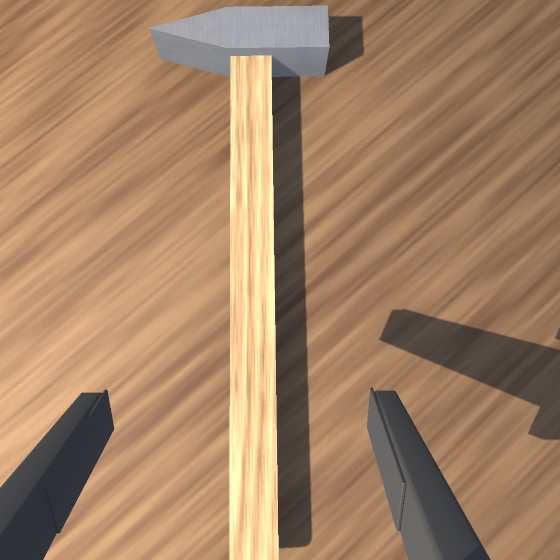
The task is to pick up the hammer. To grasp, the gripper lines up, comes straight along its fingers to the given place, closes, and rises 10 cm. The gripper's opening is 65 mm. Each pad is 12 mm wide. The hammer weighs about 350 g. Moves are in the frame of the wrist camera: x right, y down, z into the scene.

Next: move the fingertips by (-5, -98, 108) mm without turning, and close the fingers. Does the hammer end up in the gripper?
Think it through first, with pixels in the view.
Open fingertips: (186, 151) and (314, 151)
Their height above the table: 12 mm
Way in: clear.
The fingers overlap it by 10 mm from their tips.
Width at the pads: 20 mm
Once gripped, the pads press on it head-on.
Weight: about 350 g
Center of mass: (256, 77)
The pads can hold that.
Answer: Yes.
